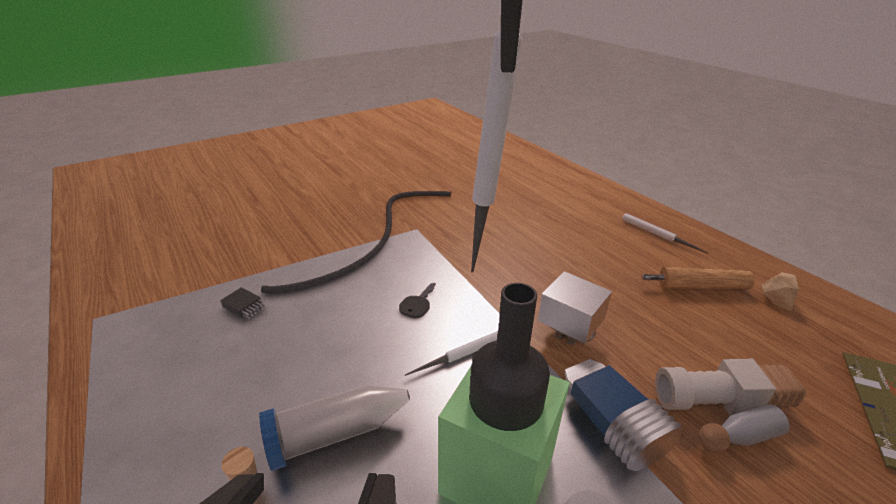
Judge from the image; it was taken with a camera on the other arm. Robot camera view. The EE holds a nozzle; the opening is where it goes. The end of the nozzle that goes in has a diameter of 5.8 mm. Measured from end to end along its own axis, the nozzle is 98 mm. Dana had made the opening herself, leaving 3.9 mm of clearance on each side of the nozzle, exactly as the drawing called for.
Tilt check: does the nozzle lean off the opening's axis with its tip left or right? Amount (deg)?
Left, 5 deg

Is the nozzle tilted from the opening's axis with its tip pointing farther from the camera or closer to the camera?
Farther

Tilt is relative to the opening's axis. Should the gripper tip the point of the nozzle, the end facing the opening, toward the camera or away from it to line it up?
Toward the camera

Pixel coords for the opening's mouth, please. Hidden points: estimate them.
[519, 293]

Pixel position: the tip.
[472, 271]

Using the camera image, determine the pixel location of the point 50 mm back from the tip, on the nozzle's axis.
[487, 170]

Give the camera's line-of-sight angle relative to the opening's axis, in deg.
52 deg

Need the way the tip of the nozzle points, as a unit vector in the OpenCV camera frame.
[-0.09, 0.79, 0.61]

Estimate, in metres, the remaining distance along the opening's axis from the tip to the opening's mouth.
0.0100 m

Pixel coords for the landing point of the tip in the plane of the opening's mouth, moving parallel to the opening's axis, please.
[471, 289]
